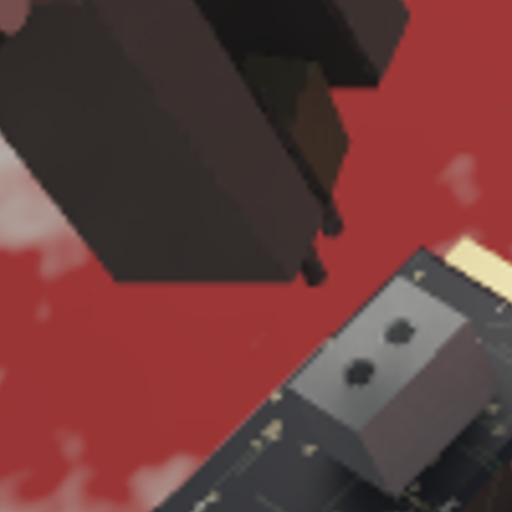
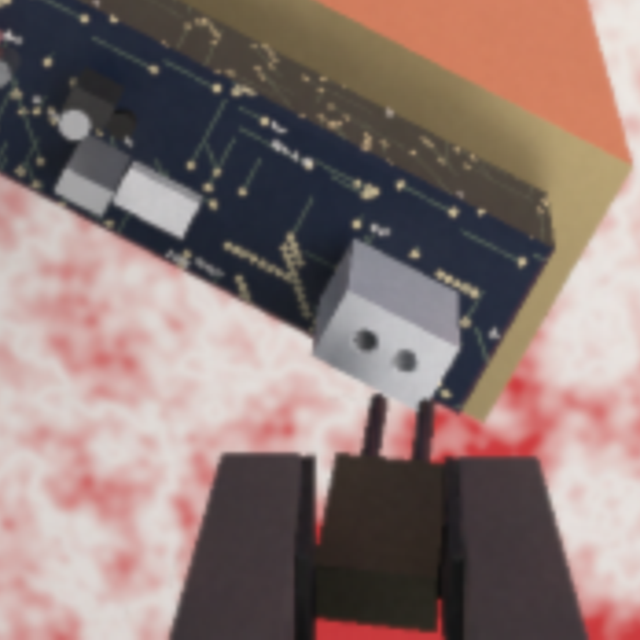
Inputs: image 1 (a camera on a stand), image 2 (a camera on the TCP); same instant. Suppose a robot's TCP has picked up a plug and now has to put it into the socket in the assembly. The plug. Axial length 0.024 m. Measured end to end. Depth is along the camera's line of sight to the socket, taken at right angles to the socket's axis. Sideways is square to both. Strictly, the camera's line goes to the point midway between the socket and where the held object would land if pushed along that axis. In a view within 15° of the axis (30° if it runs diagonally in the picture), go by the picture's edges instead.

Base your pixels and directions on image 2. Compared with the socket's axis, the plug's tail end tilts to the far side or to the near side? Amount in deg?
Far side, 7.3°
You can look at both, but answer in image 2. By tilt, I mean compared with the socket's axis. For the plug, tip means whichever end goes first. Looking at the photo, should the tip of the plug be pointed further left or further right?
It should be pointed further left.
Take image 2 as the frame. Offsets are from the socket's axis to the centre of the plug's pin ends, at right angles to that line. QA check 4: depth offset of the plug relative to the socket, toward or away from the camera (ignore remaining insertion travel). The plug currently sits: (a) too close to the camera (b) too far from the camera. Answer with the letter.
a
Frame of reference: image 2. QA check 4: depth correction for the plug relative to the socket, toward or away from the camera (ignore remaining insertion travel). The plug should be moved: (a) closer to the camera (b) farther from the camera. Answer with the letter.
b
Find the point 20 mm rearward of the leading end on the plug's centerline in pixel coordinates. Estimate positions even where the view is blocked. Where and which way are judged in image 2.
x=379, y=567
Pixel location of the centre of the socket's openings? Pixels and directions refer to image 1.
x=378, y=352
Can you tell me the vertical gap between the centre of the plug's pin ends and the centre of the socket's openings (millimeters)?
11.8 mm
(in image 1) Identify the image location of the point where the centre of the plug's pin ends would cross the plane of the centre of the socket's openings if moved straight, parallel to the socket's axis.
x=365, y=329
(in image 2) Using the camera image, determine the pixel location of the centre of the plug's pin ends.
x=402, y=403
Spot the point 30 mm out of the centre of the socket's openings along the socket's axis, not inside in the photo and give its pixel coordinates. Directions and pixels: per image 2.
x=370, y=550
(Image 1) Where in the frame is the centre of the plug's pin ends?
x=324, y=252
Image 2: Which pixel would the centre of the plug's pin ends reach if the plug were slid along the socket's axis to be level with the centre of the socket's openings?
x=406, y=336
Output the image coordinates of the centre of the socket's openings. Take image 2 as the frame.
x=384, y=352
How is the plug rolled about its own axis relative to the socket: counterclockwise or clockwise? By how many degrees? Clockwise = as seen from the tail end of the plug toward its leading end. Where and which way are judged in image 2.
Counterclockwise, 27.4°
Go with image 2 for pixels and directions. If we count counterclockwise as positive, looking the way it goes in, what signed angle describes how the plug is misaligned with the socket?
27.4°
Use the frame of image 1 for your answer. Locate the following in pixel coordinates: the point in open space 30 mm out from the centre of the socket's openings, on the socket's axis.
x=269, y=152
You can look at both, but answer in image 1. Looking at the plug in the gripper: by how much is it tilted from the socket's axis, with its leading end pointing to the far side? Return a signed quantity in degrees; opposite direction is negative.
7.9
